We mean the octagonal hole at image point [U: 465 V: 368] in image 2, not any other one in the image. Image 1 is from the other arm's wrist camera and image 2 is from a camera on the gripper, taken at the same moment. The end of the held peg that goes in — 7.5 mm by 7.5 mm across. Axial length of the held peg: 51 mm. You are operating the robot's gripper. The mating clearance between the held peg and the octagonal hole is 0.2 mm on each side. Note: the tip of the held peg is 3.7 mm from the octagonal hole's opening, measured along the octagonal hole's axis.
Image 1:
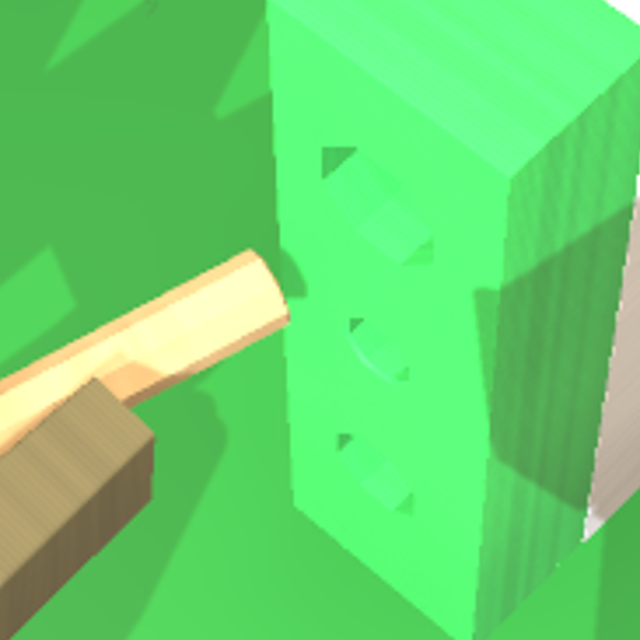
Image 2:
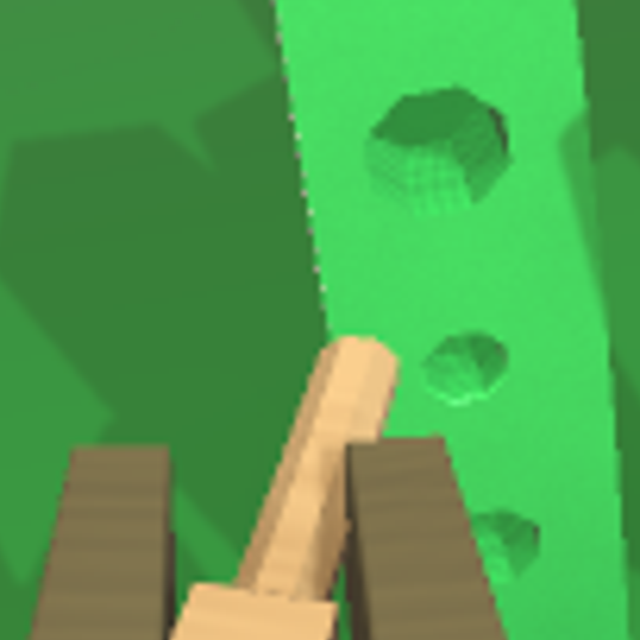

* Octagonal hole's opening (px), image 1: [376, 351]
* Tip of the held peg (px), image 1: [272, 285]
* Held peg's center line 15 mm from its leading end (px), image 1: [134, 357]
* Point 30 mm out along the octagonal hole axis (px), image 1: [158, 555]
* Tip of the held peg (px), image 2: [360, 364]
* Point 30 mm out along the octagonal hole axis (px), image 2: [519, 553]
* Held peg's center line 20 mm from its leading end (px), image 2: [313, 505]
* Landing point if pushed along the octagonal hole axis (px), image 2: [356, 343]
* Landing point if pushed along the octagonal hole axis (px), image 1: [298, 261]
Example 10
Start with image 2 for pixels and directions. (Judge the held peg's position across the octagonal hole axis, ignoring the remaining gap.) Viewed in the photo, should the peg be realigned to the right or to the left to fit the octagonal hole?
Right
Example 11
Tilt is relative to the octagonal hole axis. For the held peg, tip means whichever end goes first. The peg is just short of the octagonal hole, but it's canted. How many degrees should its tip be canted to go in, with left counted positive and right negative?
+18°
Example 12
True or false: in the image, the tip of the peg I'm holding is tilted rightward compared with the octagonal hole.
True
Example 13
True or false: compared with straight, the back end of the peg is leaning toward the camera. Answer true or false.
false
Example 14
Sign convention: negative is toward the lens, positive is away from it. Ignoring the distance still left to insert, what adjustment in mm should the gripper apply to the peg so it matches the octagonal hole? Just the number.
6.2
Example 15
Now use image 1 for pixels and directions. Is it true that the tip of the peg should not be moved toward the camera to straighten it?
Yes
